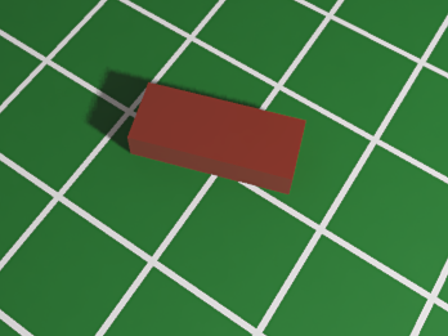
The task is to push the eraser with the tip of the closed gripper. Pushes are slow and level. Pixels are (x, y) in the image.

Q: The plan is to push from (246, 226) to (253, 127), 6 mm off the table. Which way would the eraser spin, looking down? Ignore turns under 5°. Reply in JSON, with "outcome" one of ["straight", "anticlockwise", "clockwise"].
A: {"outcome": "anticlockwise"}
